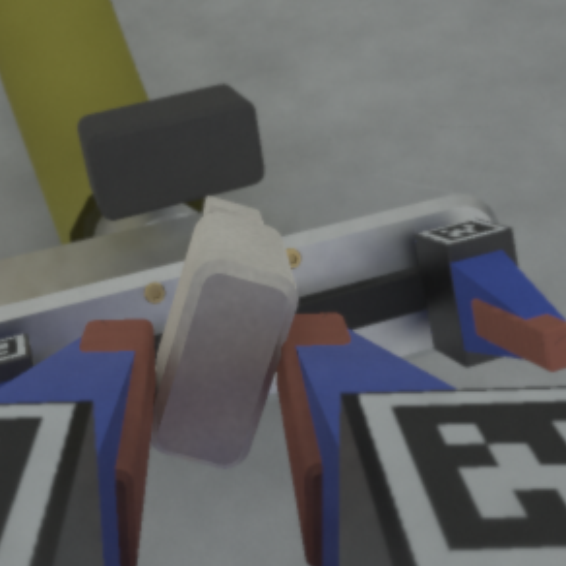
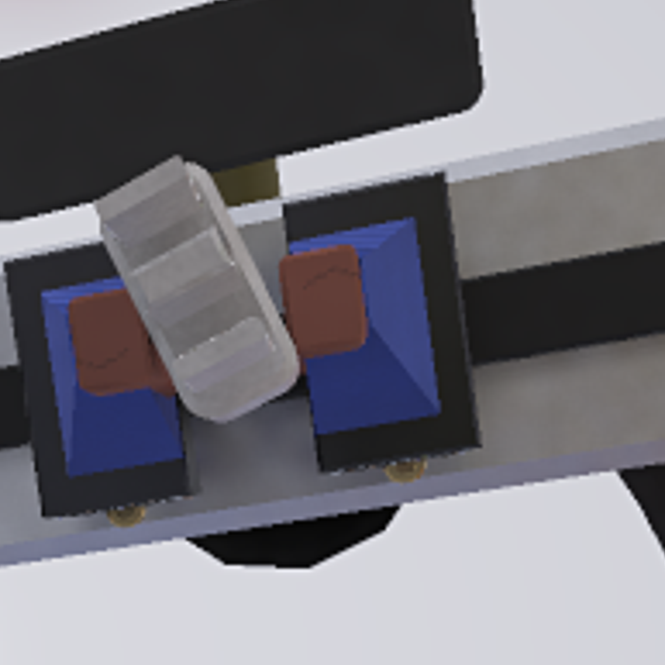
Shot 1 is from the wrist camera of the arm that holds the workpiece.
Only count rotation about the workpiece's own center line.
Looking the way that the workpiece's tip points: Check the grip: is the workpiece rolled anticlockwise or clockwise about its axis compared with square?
Clockwise

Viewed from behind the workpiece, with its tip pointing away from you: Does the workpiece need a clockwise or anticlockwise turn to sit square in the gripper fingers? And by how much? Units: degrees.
Anticlockwise, 18°

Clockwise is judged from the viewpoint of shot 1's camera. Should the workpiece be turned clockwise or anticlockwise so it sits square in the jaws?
Anticlockwise

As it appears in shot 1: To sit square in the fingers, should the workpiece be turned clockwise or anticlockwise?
Anticlockwise

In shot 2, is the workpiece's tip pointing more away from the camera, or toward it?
Toward
